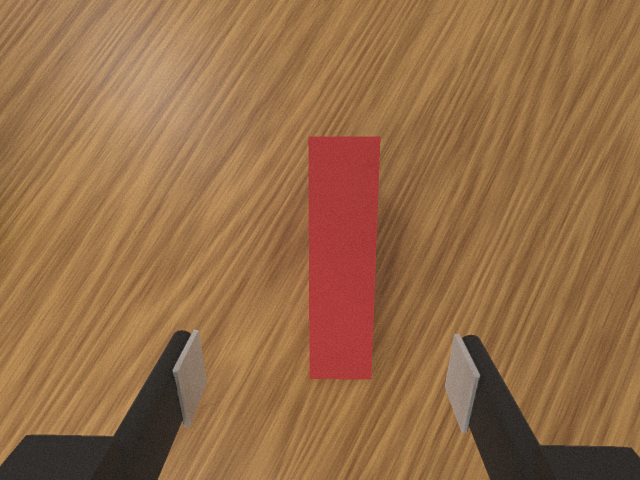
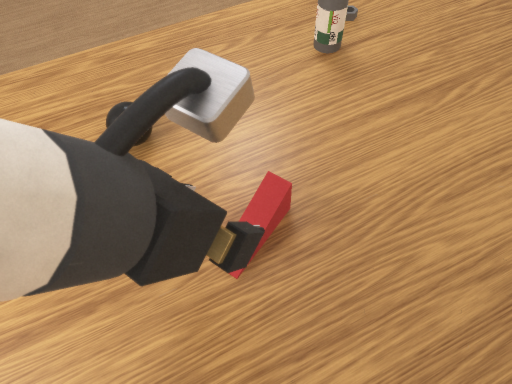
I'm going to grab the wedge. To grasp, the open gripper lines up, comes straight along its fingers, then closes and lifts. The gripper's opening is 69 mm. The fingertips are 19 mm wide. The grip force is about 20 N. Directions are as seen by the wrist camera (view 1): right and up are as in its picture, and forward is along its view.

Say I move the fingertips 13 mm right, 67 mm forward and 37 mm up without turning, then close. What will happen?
It's held firmly, and lifts cleanly.

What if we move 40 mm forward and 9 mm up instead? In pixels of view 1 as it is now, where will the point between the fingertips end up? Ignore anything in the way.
(324, 303)

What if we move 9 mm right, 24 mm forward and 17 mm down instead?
(349, 385)

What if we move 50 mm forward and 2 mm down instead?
(323, 326)

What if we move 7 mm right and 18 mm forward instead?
(346, 341)
